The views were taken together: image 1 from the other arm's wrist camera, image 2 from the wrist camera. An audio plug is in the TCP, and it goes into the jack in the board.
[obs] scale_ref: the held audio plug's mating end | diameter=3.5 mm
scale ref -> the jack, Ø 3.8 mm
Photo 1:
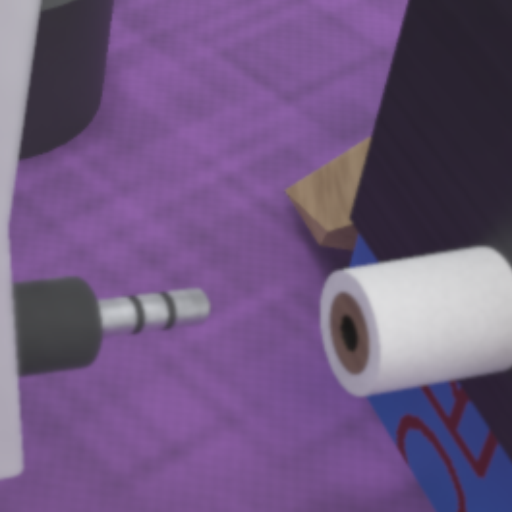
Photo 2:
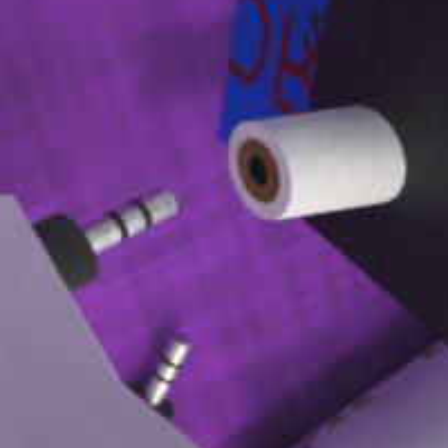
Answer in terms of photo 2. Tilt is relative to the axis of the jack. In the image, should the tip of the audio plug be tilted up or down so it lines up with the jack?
down
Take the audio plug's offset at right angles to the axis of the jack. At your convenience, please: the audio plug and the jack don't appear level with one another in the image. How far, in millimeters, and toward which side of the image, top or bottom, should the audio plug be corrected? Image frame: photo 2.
Toward the top, 2 mm
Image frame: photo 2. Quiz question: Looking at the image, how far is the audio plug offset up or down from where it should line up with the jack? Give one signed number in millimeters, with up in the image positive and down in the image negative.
-2 mm
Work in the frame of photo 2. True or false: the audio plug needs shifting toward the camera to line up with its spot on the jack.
False
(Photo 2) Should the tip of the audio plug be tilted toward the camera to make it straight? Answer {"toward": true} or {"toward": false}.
{"toward": true}
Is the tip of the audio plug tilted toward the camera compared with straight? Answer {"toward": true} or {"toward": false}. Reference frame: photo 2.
{"toward": false}
